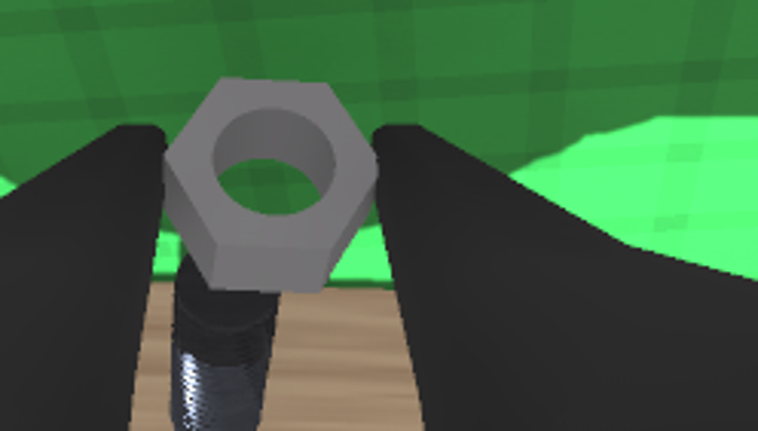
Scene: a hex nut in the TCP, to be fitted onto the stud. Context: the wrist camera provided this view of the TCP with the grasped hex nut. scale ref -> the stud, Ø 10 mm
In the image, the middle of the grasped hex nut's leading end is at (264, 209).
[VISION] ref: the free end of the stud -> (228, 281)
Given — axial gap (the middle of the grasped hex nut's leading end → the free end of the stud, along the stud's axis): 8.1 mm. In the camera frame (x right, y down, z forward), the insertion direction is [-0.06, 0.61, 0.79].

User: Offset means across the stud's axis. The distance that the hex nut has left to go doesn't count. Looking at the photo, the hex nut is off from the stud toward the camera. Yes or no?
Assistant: No
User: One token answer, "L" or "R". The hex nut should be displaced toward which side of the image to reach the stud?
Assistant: L
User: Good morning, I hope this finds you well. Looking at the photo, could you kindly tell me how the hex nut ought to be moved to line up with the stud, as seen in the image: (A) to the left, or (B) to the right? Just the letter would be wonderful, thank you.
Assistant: A
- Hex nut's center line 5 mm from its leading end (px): (270, 181)
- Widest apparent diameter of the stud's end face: 105 px
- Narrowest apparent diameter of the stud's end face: 94 px
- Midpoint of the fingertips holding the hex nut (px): (268, 158)
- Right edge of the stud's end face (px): (280, 287)
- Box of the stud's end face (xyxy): [175, 235, 280, 329]
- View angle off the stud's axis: 28°
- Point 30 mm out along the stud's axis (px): (246, 92)
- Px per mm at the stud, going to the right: 11.0
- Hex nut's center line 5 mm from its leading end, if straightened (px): (268, 179)
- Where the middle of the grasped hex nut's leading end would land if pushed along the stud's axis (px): (259, 254)
